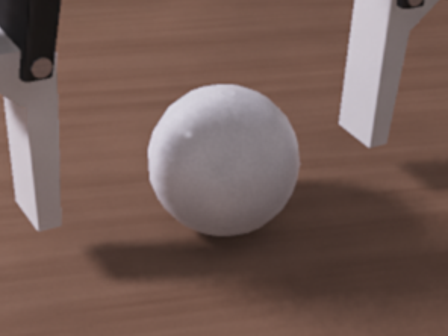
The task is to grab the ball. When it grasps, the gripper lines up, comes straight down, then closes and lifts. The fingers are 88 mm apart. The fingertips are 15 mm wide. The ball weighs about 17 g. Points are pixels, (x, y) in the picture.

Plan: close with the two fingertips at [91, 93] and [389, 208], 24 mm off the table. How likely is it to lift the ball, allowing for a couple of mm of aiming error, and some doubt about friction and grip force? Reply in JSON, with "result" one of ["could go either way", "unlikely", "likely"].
{"result": "could go either way"}
